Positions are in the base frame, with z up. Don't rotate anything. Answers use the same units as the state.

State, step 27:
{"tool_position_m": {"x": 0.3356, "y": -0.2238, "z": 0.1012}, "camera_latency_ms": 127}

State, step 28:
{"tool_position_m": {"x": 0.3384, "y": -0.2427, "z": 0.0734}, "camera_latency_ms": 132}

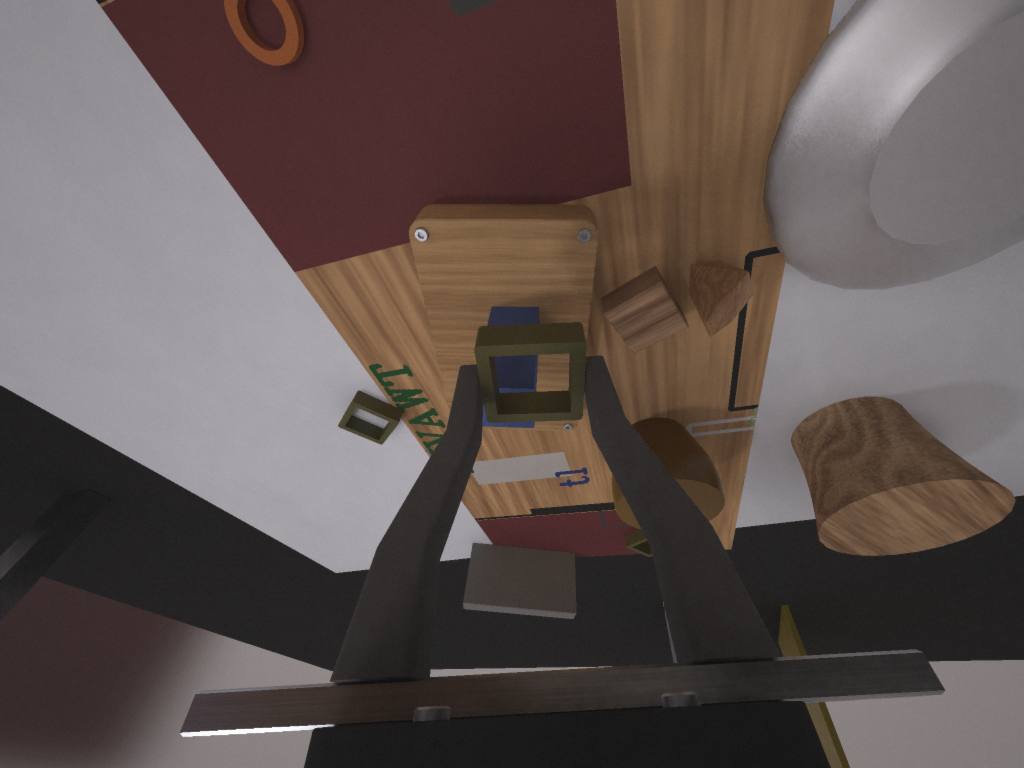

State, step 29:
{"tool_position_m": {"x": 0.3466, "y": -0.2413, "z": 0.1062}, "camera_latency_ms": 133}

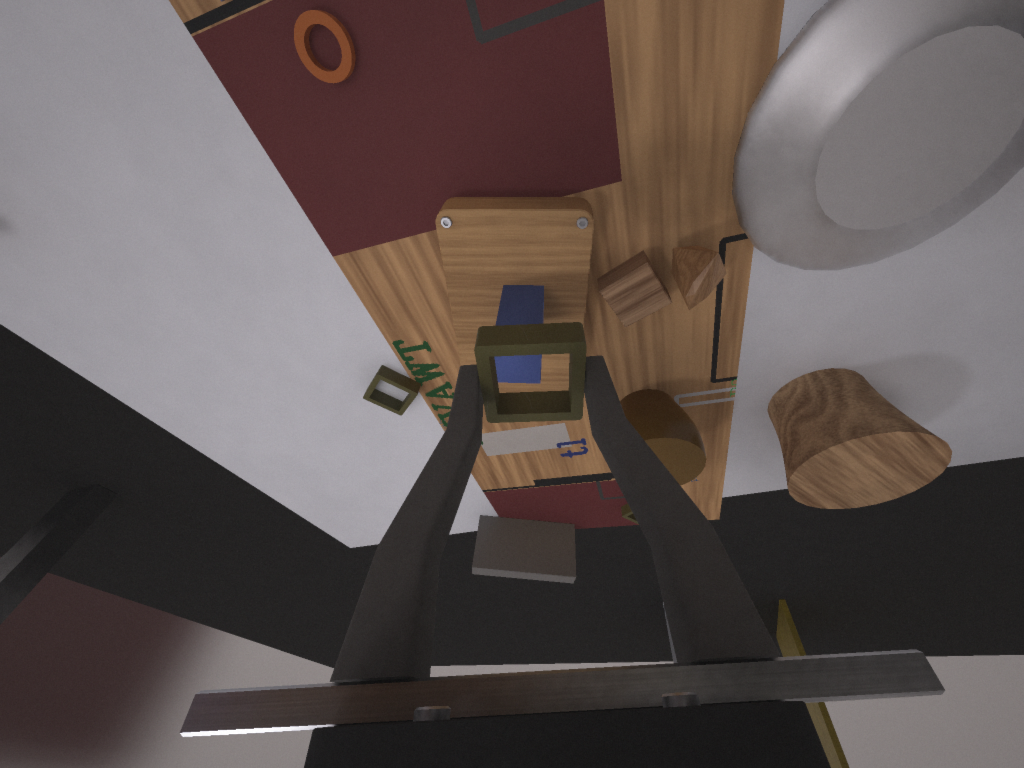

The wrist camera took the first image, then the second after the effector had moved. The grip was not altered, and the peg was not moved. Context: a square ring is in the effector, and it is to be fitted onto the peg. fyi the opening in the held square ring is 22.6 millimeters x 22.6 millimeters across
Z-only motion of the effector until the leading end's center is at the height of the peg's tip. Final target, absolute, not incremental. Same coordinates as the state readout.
{"x": 0.3466, "y": -0.2413, "z": 0.0690}
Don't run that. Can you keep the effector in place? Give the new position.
{"x": 0.3466, "y": -0.2413, "z": 0.1062}
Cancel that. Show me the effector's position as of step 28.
{"x": 0.3384, "y": -0.2427, "z": 0.0734}
